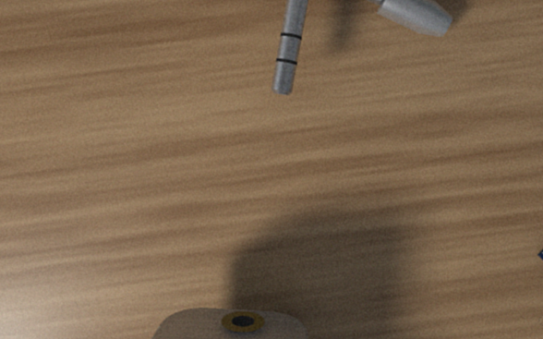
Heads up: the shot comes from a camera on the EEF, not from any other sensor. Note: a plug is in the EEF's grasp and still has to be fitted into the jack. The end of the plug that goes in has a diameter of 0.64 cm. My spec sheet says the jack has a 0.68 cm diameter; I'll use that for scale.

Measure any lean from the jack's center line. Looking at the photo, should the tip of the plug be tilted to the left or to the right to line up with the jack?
To the right.
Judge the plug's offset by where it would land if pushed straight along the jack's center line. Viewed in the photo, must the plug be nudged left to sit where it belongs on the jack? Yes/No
Yes
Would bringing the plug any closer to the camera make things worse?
No
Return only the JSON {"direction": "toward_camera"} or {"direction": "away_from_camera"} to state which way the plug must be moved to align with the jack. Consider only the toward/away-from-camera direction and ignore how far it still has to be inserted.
{"direction": "toward_camera"}
